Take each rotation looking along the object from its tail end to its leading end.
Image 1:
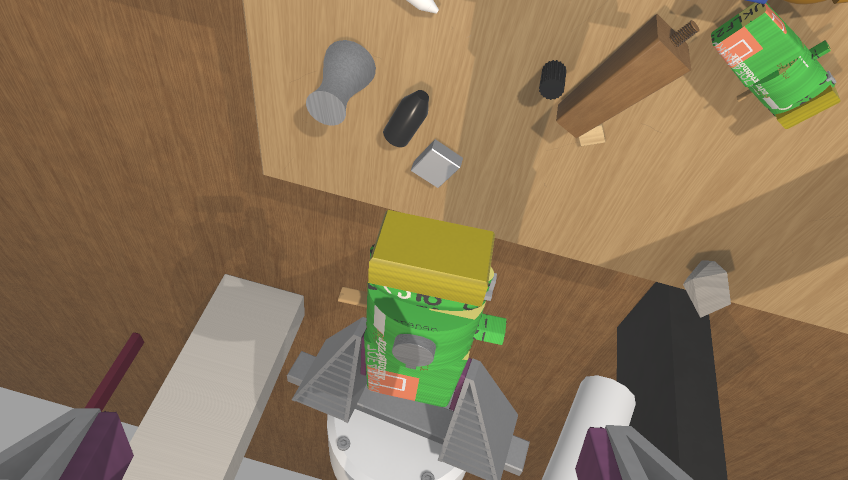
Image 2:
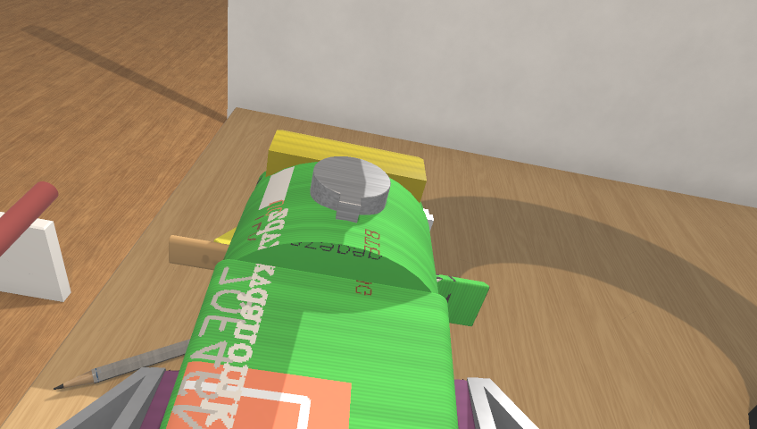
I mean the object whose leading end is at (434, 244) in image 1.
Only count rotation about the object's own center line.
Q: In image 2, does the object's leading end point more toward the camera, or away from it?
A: Away
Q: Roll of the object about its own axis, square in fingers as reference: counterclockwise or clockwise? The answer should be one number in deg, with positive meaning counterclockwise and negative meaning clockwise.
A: -10
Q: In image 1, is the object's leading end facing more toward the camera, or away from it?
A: Toward
